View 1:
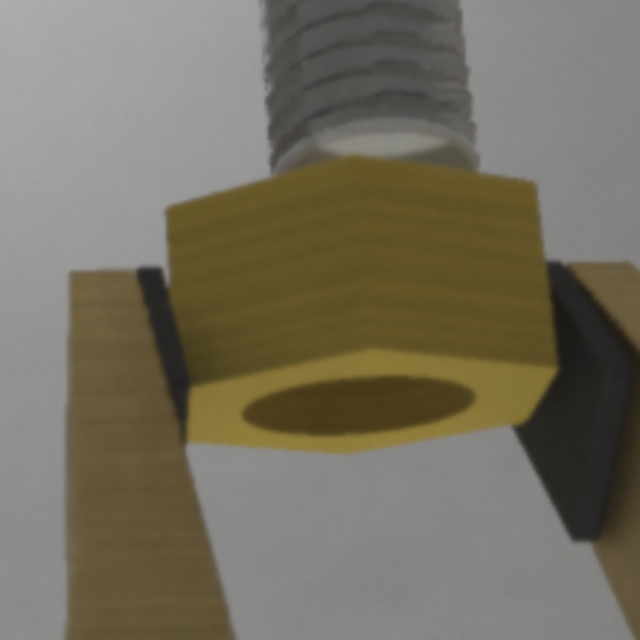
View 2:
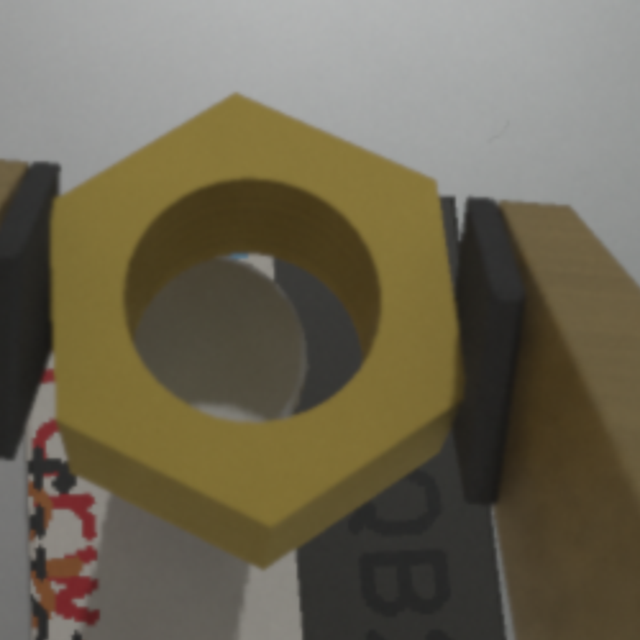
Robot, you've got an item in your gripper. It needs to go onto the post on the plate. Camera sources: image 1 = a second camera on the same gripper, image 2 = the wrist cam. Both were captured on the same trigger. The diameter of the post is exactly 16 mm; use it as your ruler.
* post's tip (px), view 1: (375, 183)

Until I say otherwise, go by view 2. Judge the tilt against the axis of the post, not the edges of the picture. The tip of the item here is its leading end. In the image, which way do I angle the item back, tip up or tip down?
Tip up

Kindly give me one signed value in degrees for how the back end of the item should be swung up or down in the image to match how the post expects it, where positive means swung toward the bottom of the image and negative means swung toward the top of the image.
+8°
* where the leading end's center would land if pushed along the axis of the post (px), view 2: (244, 373)
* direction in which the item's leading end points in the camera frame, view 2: [0.03, 0.44, 0.90]

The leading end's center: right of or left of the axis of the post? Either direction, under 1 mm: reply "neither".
right

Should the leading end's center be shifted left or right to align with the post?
left
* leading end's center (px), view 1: (342, 228)
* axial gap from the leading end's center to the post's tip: 4.7 mm
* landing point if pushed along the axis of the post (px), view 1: (338, 173)
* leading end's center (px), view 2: (246, 362)
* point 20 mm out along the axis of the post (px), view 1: (398, 429)
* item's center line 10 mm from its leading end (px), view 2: (250, 314)
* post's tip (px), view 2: (204, 351)
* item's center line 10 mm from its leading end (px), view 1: (353, 359)

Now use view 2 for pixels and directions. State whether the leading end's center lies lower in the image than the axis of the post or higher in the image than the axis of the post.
lower

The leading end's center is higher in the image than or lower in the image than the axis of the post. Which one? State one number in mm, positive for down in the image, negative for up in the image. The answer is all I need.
1.6
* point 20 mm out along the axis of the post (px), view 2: (210, 292)

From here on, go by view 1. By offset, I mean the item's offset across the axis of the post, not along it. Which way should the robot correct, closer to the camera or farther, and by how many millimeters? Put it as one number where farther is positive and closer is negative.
+2.0 mm

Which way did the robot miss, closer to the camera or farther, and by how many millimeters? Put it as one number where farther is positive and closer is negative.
-2.0 mm
